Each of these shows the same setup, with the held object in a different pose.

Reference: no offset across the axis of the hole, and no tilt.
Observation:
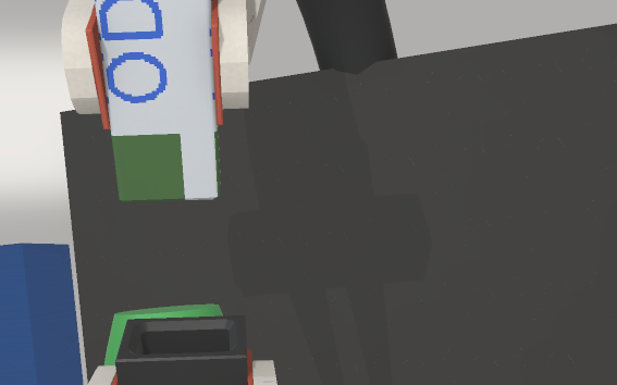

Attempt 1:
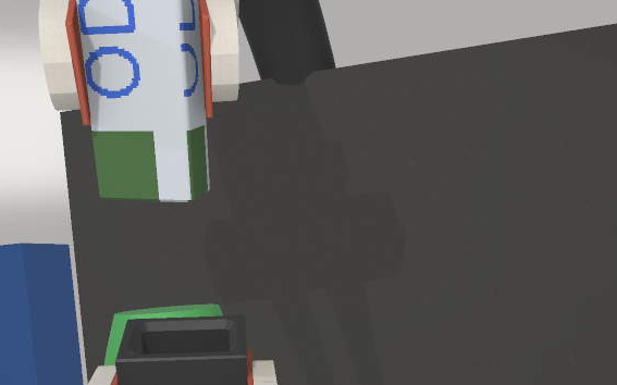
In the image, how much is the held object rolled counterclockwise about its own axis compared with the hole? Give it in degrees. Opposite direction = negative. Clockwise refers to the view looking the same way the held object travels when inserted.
-17
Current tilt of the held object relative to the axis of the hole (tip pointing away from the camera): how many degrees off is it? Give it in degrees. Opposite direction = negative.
-5
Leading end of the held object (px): [155, 195]
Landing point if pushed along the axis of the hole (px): [169, 344]
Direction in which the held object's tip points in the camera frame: [0.04, 0.92, 0.40]
